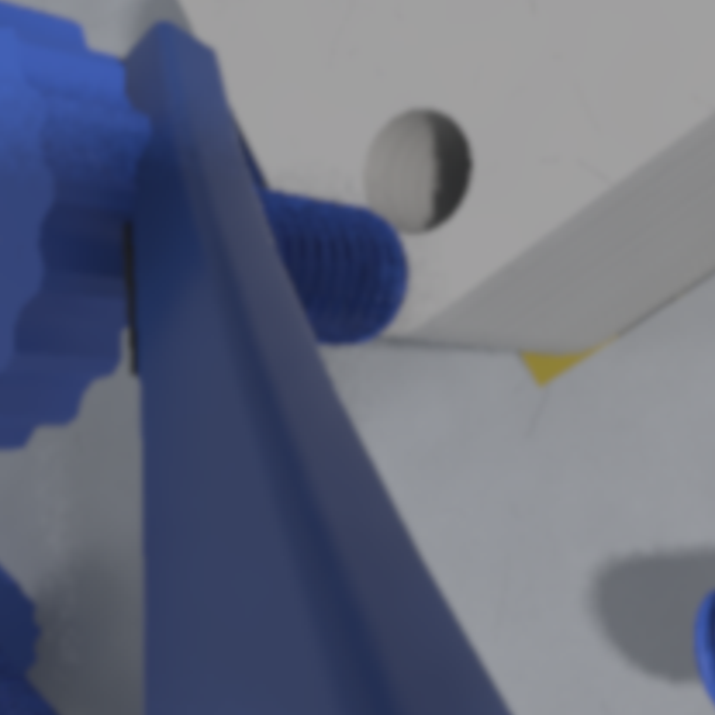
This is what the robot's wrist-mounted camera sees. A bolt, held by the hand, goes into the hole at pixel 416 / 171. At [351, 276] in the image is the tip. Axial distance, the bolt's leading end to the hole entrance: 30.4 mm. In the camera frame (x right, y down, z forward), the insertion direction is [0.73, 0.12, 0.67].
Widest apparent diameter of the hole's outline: 128 px
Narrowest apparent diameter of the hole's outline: 107 px
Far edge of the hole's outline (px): [364, 162]
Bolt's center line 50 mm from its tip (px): [19, 231]
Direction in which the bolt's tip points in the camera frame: [0.72, 0.11, 0.68]
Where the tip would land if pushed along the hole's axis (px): [497, 298]
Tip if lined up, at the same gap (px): [269, 135]
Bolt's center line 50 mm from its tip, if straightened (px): [12, 225]
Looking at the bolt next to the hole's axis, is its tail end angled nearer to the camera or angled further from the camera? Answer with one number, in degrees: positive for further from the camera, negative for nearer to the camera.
-1
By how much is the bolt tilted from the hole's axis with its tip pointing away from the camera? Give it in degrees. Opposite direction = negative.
1
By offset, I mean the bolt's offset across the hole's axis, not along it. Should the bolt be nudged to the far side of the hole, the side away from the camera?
Yes
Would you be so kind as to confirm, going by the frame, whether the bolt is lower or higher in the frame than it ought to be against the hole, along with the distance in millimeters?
Lower, 13.9 mm
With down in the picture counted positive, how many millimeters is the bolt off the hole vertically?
13.9 mm
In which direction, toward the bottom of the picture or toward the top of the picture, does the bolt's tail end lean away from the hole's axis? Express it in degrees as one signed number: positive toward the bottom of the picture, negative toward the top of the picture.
0
